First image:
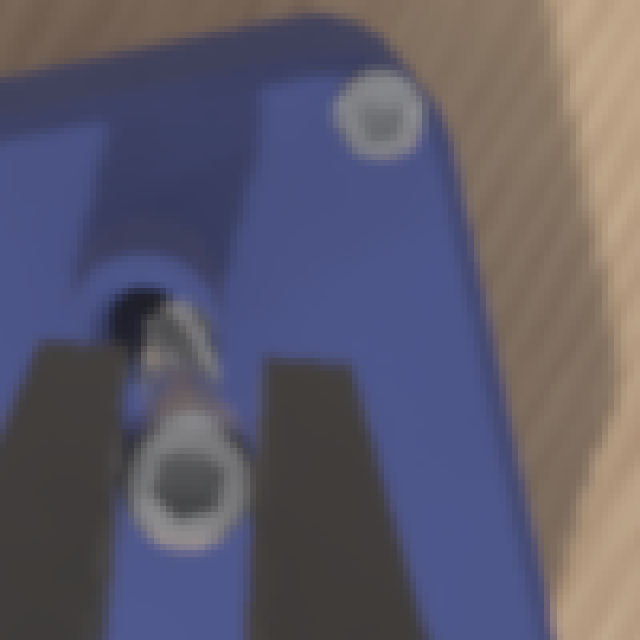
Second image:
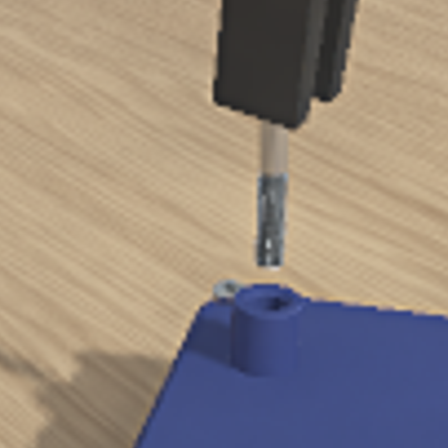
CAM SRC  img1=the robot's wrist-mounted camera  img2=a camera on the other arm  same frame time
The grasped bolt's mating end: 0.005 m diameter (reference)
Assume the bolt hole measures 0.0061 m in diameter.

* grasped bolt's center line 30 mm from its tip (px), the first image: (187, 466)
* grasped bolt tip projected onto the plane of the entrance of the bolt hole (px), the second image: (268, 291)
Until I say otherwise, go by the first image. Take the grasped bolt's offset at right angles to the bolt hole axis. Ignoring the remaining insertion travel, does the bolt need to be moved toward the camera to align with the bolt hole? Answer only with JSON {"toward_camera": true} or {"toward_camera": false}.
{"toward_camera": false}
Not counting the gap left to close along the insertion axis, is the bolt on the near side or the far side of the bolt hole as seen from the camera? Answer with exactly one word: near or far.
near
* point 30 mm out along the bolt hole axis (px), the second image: (277, 130)
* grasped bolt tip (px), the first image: (179, 333)
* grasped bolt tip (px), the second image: (269, 263)
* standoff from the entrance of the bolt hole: 5.2 mm
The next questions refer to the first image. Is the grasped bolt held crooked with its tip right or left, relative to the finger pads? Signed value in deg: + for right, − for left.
-2
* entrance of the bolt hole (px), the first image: (144, 328)
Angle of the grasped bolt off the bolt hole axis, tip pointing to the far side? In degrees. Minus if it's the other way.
1
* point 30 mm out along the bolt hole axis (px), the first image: (142, 462)
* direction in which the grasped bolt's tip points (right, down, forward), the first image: [0.01, -0.04, 1.00]
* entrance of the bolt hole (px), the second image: (268, 298)
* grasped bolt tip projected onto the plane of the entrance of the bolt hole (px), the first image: (179, 314)
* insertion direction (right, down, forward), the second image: [0.04, 0.88, 0.47]
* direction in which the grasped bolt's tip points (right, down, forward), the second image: [0.05, 0.89, 0.46]
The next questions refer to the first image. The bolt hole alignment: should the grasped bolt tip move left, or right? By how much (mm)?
left, 2.5 mm
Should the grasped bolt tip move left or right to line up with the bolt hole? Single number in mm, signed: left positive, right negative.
2.5
